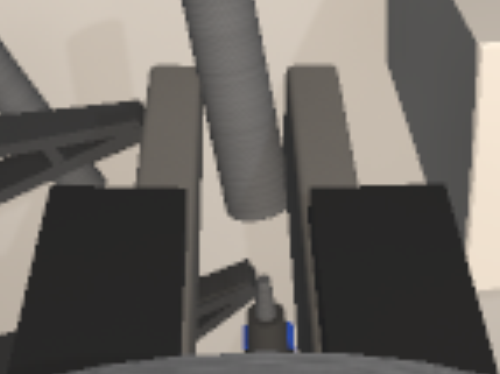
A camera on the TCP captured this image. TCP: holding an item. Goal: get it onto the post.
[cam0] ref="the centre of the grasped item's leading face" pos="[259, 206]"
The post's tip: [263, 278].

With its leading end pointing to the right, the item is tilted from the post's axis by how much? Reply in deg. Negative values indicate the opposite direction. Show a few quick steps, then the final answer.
Leading end at [259, 206]
30 mm back along its center line: [229, 57]
If it were straight, that would be at [251, 68]
The difference has a component of 21.8 px to the left
At about 5.72 px/mm, that's 21.8 / 5.72 = 3.8 mm
Its tail end leans asin(3.8 / 30) = 7° that way, so its leading end points to the right
Final answer: 7
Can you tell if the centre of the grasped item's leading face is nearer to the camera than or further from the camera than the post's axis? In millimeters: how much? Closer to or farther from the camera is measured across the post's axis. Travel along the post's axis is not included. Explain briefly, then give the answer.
Leading end at [259, 206], post at [263, 278]
Gap along the axis ≈ 23.0 mm
Pushed straight on, it lands at [264, 294]
Its miss has a component of 15.9 px nearer to the camera
Scale that way ≈ 3.23 px/mm
Offset = 15.9 / 3.23 = 4.9 mm
Final answer: 4.9 mm nearer
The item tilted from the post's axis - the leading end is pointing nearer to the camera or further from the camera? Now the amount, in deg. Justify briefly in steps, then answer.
If it were straight, the item would be seen about 53° from end-on
It's seen about 65° from end-on
Its tail end leans 65 - 53 = 12° further from the camera, so its leading end points nearer to the camera
Final answer: 12° nearer
